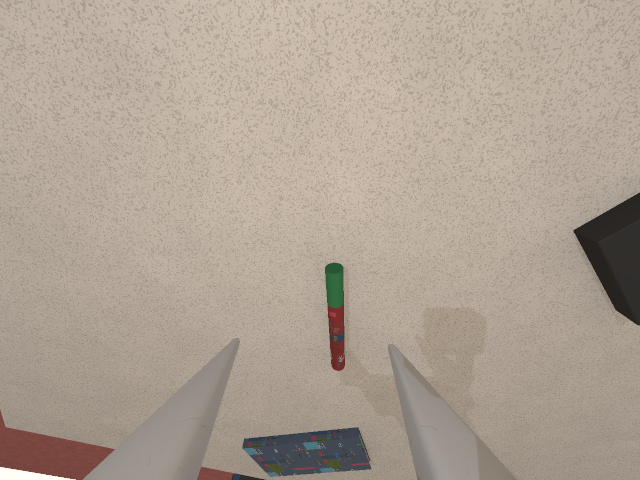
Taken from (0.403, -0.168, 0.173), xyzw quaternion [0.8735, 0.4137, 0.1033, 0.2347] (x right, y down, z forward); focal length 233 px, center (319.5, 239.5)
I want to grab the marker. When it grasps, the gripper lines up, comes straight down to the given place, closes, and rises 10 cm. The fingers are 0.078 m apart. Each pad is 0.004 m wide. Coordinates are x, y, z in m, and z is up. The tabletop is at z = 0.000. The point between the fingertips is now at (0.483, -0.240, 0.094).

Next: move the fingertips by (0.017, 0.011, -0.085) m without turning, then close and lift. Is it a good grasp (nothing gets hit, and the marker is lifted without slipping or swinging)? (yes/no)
no

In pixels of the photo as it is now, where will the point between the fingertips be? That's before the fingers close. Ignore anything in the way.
(340, 260)

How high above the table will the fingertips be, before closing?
0.009 m

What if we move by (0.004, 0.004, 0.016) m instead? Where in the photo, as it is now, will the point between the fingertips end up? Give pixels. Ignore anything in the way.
(324, 375)

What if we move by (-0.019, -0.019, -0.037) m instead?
(275, 290)

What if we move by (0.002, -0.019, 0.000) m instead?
(289, 358)
